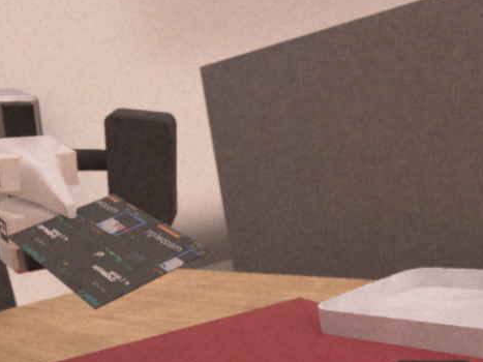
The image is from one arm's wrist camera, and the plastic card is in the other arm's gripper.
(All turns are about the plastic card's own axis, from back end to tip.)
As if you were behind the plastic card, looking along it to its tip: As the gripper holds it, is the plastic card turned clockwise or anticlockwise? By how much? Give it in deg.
Clockwise, 14°
